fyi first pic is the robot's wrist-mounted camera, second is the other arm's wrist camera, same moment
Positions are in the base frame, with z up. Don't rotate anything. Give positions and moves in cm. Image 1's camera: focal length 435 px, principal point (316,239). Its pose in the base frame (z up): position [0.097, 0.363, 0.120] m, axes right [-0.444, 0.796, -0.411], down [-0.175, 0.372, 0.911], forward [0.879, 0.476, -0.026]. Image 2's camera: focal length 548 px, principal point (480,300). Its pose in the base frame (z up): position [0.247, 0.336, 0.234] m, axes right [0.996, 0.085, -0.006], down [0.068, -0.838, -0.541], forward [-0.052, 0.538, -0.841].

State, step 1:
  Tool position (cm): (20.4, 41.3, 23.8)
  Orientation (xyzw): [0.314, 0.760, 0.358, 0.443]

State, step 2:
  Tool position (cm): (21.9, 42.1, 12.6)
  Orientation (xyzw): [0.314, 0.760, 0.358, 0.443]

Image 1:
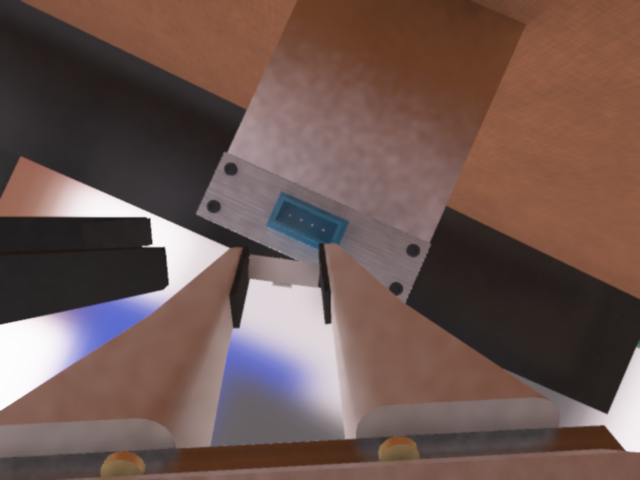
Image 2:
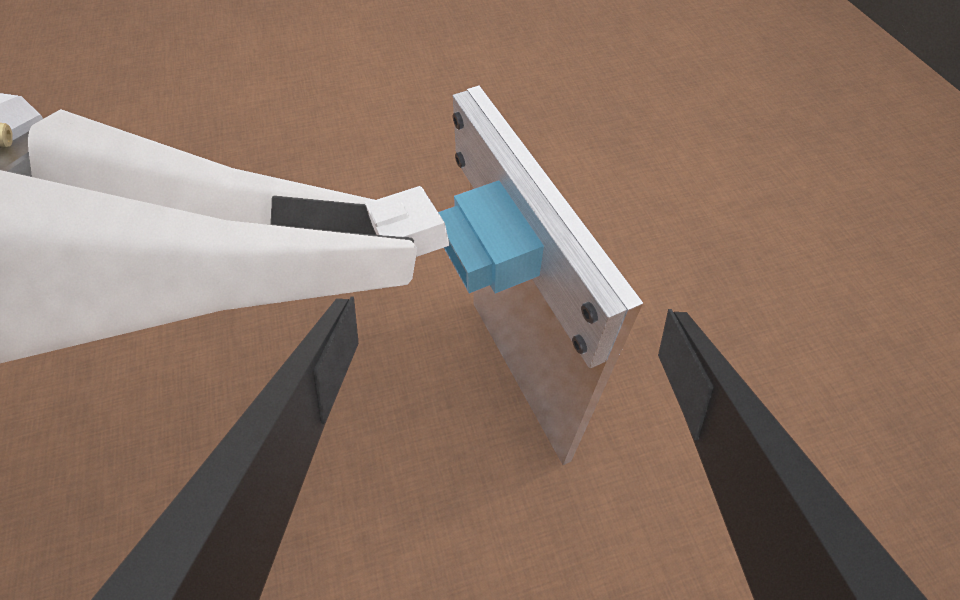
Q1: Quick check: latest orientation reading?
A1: [0.314, 0.760, 0.358, 0.443]
